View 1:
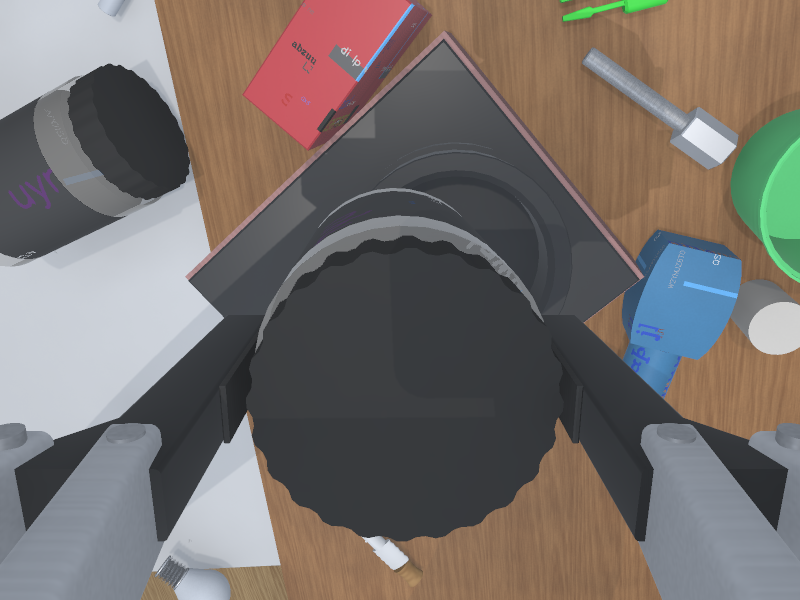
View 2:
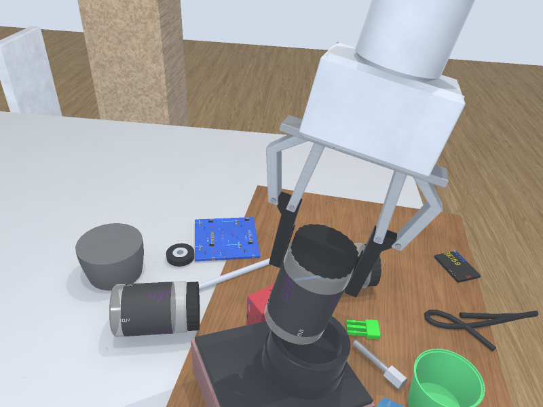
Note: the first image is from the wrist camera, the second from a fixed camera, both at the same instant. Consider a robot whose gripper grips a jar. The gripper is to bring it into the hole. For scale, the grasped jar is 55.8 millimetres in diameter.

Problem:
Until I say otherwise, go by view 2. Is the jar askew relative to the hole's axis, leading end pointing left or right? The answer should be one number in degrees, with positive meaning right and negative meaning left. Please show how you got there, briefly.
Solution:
Leading end at (293, 320)
50 mm back along its center line: (311, 280)
If it were straight, that would be at (306, 278)
The difference has a component of 5.4 px right
At about 1.2 px/mm, that's 5.4 / 1.2 = 4.5 mm
Its rear end leans asin(4.5 / 50) = 5° that way, so its leading end points left
Answer: -5
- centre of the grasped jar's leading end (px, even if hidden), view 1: (394, 279)
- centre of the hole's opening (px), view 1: (455, 270)
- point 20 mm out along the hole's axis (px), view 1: (457, 285)
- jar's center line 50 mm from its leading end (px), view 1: (399, 330)
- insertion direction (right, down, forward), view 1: [0.06, -0.27, 0.96]
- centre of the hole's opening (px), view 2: (311, 335)
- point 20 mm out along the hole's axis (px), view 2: (316, 320)
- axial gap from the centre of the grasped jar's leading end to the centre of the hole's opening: 11.4 mm
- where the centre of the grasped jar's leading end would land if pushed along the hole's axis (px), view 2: (291, 329)
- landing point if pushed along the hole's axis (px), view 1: (397, 271)
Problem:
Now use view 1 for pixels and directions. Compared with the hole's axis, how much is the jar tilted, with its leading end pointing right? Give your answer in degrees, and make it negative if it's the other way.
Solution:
-5
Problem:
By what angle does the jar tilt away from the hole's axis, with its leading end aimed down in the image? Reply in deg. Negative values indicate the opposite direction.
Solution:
0
